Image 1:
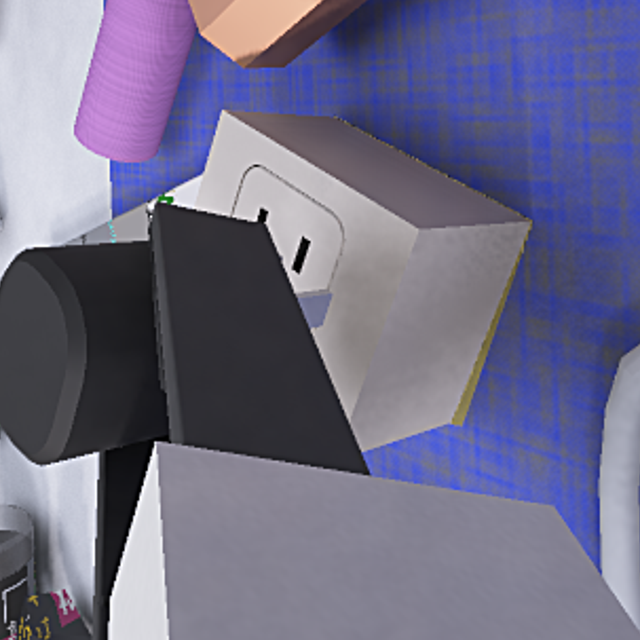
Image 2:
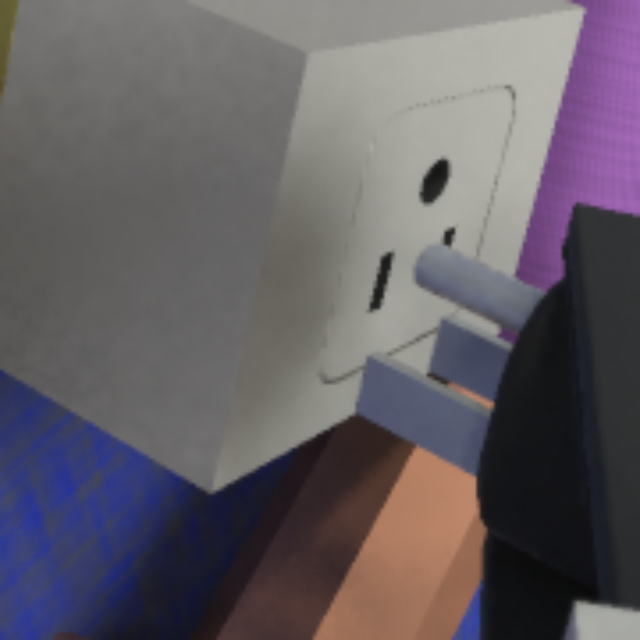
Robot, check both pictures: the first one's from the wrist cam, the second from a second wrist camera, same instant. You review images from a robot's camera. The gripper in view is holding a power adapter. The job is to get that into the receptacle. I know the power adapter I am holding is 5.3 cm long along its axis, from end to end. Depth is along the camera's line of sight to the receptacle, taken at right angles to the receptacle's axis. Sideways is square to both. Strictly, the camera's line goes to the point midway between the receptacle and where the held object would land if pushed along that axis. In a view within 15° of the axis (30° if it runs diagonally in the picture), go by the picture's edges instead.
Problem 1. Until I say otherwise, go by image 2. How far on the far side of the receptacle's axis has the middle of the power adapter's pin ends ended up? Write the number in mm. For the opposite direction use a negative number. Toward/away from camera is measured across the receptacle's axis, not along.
-15.7
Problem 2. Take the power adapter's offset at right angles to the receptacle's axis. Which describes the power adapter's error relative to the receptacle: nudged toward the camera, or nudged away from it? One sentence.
It's nudged toward the camera.
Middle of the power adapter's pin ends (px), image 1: (292, 314)
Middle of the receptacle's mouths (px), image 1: (272, 262)
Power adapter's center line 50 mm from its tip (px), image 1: (39, 353)
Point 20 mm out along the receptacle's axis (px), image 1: (195, 270)
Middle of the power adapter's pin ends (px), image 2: (412, 314)
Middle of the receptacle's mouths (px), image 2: (423, 228)
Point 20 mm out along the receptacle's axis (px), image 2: (570, 296)
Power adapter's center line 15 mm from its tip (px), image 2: (536, 376)
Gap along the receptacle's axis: 11.3 mm
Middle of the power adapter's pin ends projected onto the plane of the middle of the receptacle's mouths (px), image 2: (325, 271)
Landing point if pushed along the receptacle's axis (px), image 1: (335, 307)
